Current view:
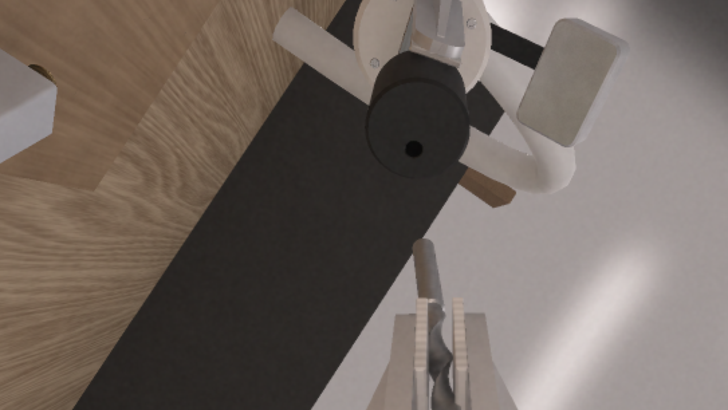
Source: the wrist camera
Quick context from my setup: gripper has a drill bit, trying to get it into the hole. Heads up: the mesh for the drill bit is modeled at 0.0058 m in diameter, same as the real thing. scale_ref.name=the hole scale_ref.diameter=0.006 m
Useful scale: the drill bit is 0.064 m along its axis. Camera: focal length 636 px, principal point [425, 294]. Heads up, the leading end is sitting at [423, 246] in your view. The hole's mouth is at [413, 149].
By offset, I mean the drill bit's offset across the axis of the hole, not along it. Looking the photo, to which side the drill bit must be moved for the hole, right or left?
Left

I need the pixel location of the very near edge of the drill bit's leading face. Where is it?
[423, 239]

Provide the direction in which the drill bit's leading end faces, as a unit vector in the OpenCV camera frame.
[-0.08, -0.57, 0.82]

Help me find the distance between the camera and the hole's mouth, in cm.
23.0 cm

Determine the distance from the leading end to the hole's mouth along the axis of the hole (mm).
66.6

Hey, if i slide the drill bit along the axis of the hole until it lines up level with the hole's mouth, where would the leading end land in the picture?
[425, 149]
